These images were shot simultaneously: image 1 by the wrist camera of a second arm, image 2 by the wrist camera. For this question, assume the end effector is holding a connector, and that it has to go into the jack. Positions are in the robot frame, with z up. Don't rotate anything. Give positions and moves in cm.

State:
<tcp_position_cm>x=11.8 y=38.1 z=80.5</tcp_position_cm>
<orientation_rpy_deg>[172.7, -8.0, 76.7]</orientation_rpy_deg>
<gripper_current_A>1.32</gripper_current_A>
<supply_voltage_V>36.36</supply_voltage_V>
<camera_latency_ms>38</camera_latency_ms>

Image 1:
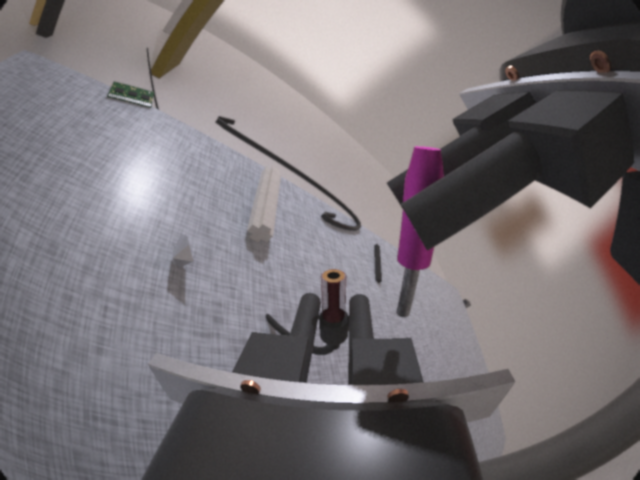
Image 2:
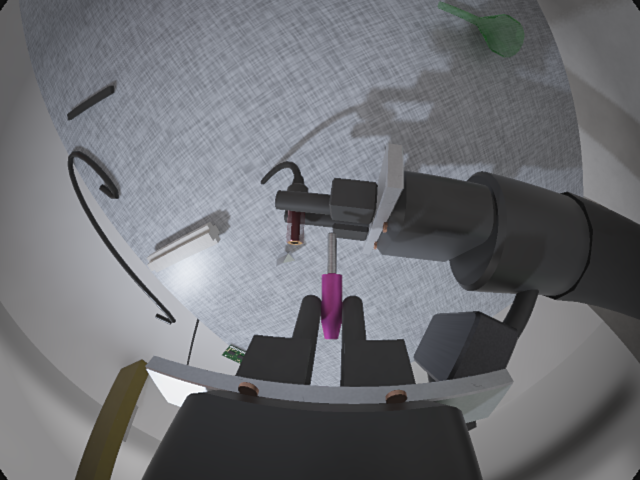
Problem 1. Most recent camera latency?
38 ms
